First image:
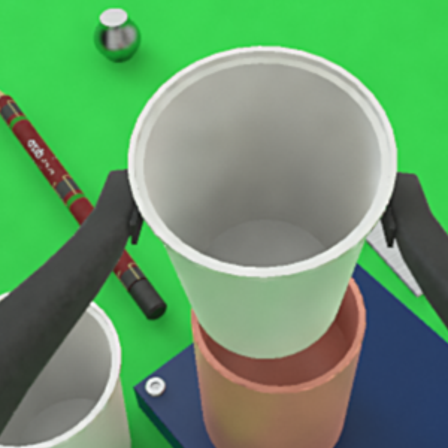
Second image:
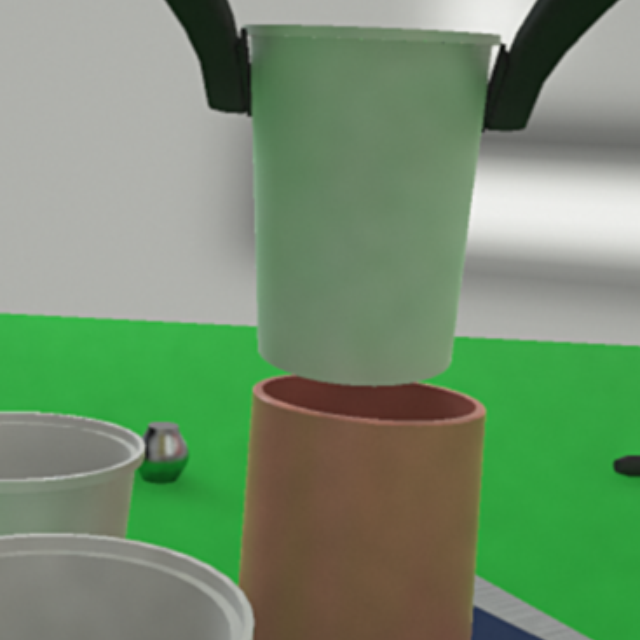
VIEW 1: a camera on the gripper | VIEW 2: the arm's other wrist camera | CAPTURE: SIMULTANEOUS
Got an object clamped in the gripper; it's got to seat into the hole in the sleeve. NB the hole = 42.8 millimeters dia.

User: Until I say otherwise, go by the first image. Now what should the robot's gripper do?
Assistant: Swing the object's back end 10.0° to the far side, pivoting on its lower end. Shift the object 4 mm right and 3 mm to the near side. Then slide it straight in.
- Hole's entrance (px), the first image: (278, 312)
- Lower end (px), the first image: (265, 285)
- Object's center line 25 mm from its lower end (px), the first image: (264, 244)
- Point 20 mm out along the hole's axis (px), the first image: (280, 270)
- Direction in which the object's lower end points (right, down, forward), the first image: [0.03, 0.44, 0.90]
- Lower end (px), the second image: (353, 350)
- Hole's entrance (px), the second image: (368, 395)
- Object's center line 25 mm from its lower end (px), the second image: (359, 230)
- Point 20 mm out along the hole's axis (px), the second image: (375, 295)
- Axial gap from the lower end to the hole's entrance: 8 mm
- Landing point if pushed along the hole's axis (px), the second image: (350, 390)
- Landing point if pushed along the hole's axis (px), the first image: (265, 301)
